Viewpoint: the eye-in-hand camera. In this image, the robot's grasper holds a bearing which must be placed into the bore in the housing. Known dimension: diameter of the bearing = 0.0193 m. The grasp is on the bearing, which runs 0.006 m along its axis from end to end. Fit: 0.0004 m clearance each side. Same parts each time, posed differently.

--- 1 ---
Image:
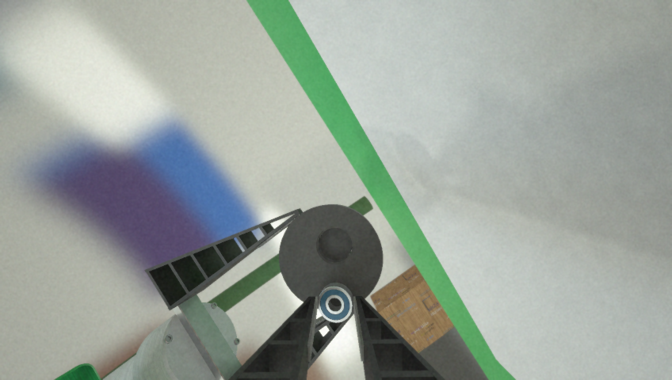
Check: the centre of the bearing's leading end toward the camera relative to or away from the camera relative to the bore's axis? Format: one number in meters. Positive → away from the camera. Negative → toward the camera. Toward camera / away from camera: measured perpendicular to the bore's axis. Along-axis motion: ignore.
+0.0289

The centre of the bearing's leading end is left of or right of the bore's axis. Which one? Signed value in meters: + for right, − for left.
+0.0093

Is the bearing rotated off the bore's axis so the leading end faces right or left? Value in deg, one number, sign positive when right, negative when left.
+4

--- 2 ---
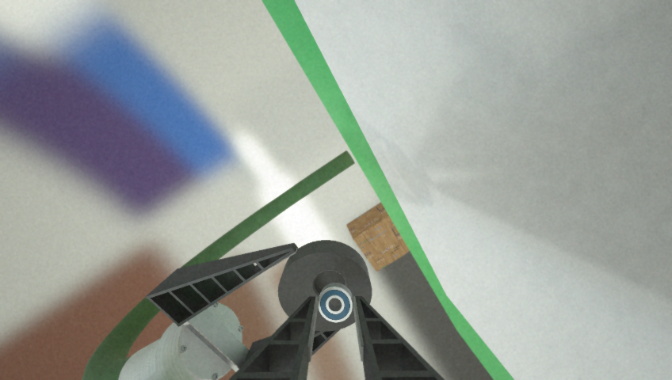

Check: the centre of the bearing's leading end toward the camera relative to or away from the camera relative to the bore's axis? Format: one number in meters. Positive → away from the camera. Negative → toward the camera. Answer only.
-0.0033

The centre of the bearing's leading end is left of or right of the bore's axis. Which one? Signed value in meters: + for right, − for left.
+0.0040

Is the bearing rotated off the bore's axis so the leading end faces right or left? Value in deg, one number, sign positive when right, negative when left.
+6
